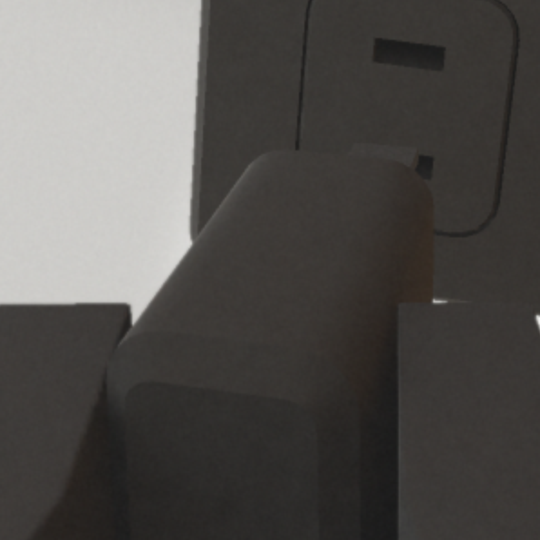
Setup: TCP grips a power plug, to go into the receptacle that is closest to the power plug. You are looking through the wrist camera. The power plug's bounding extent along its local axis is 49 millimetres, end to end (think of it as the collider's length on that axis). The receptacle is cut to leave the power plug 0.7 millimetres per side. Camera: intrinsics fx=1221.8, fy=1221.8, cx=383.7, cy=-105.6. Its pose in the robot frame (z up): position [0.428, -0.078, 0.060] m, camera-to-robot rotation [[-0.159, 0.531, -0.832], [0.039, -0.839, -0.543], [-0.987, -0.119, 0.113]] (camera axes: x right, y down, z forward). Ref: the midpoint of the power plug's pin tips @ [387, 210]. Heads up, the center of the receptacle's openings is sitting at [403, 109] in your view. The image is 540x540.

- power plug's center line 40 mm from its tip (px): [266, 484]
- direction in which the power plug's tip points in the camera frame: [0.21, -0.22, 0.95]
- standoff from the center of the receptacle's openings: 12.1 mm
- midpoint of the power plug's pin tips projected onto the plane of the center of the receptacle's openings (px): [402, 156]
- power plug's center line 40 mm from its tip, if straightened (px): [306, 498]
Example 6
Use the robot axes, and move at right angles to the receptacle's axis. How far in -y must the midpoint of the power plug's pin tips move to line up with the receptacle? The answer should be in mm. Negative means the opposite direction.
-5.2
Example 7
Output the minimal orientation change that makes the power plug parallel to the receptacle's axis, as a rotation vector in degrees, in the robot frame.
[-1, 4, -1]
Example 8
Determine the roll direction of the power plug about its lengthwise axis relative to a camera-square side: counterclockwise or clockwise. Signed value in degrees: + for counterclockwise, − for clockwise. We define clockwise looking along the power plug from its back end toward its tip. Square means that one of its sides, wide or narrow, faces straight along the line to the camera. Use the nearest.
21
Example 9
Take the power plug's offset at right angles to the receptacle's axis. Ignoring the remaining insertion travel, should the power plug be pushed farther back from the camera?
No.
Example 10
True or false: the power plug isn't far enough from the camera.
False
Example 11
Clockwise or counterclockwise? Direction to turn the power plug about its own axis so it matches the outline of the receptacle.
clockwise
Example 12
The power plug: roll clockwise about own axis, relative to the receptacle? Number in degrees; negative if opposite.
-5
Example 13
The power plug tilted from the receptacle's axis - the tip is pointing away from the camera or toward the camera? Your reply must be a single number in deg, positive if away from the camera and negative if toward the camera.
0
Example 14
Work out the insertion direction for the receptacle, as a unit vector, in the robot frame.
[-0.95, -0.32, 0.00]
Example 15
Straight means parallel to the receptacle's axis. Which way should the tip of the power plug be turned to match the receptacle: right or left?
Left
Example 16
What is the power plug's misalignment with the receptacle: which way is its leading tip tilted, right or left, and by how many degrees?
Right, 4 degrees
